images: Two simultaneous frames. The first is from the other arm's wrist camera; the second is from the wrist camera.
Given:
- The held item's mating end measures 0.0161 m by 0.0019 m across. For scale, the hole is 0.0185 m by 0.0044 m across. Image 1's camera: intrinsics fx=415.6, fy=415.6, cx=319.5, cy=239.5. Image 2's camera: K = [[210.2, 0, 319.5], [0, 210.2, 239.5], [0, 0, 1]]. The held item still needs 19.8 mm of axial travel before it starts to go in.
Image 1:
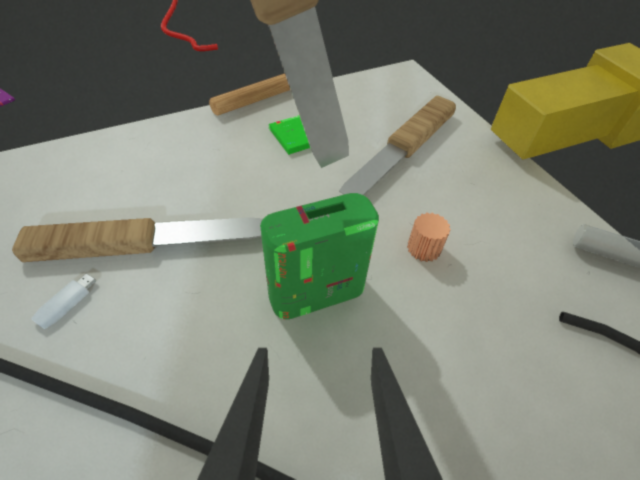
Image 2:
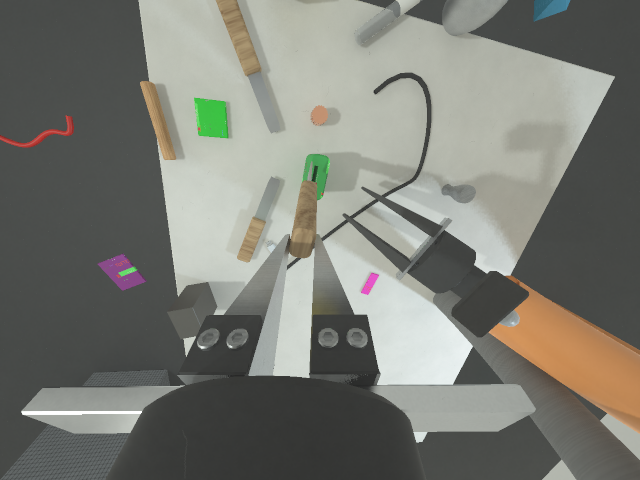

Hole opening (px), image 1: (326, 210)
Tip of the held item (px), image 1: (334, 161)
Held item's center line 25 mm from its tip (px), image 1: (320, 114)
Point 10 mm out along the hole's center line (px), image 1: (327, 194)
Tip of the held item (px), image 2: (310, 167)
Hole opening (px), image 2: (315, 173)
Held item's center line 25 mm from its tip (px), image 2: (309, 175)
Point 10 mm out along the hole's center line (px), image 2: (316, 174)
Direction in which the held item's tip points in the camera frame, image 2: [0.00, -0.59, 0.80]
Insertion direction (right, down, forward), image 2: [-0.15, -0.38, 0.91]
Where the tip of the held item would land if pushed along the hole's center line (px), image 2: (308, 166)
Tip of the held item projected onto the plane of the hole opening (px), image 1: (332, 193)
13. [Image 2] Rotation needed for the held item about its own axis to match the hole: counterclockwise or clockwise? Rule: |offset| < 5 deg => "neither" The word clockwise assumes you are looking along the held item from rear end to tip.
neither
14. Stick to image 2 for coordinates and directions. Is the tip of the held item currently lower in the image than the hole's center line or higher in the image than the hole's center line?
Higher
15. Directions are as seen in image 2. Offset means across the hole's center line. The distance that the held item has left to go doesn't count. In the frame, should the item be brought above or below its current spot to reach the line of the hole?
Below
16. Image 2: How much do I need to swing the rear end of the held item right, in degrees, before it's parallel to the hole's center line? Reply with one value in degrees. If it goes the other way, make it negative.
8
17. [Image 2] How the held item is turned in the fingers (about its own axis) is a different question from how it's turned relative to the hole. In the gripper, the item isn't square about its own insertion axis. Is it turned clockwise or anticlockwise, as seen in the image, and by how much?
clockwise, 15°
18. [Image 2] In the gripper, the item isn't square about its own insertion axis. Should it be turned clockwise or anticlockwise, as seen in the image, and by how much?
anticlockwise, 15°
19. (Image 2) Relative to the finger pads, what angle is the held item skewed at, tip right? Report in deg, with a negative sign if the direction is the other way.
0
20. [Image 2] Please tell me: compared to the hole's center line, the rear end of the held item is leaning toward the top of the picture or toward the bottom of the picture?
Down
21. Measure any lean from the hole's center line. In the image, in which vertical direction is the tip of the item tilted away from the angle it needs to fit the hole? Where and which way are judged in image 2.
Up
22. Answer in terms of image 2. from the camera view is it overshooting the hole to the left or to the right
to the left
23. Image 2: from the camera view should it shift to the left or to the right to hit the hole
to the right
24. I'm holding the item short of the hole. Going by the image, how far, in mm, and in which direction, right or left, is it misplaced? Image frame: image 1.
2 mm, right
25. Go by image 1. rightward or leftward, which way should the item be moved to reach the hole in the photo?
leftward
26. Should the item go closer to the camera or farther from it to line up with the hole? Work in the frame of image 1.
Closer
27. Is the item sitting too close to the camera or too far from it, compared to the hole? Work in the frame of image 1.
Too far
